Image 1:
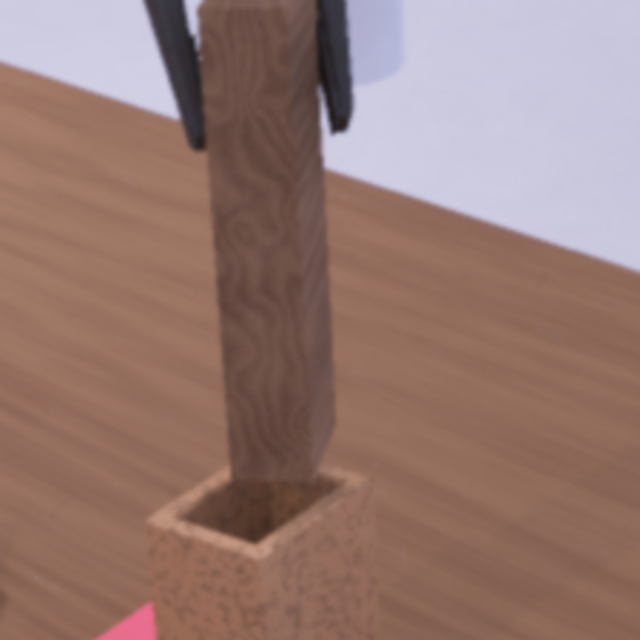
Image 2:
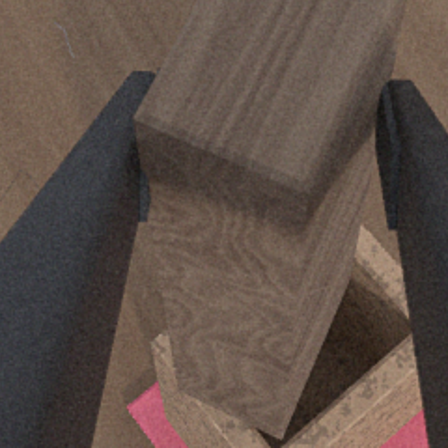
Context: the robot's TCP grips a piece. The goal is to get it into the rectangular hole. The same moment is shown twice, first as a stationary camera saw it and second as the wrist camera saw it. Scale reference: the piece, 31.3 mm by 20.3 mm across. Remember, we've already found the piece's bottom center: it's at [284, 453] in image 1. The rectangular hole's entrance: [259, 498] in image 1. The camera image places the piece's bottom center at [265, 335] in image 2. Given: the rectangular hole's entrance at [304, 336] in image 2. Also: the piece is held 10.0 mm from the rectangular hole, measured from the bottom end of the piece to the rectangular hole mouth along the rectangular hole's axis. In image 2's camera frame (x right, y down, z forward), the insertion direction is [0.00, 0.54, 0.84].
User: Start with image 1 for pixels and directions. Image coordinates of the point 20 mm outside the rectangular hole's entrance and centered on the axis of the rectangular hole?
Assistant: [254, 427]

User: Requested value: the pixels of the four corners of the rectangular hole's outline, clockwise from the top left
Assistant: [175, 516], [263, 457], [342, 481], [254, 542]

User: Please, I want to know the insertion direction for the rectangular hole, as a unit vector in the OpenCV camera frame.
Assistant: [0.09, 0.85, 0.51]

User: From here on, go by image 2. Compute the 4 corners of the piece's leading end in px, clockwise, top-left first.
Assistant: [252, 242], [343, 283], [279, 434], [184, 389]

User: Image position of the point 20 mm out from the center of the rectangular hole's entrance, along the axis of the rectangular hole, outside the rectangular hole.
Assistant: [309, 304]

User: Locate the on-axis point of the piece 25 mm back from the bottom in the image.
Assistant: [267, 293]

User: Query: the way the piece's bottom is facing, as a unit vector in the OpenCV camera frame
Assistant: [0.00, 0.54, 0.84]

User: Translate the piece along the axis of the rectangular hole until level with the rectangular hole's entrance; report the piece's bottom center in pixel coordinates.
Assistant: [264, 350]

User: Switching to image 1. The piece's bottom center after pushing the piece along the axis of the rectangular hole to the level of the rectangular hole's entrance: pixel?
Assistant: [287, 489]

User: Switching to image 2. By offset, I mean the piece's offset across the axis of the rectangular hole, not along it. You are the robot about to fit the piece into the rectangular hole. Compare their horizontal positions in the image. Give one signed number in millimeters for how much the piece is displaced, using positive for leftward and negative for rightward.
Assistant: +7.3 mm

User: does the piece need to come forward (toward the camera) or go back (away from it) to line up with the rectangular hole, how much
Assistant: back, 3.4 mm

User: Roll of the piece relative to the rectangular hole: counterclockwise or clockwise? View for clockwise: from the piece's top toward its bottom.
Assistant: counterclockwise

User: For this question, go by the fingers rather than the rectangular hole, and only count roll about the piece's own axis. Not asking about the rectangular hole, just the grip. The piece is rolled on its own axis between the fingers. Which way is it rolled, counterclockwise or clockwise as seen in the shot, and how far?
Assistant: Clockwise, 23°

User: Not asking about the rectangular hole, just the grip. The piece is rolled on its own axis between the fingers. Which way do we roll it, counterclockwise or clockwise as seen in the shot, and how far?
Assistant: Counterclockwise, 23°

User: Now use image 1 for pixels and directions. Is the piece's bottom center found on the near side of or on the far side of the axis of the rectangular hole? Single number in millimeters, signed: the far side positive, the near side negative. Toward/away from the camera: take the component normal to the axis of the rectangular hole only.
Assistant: 4.0
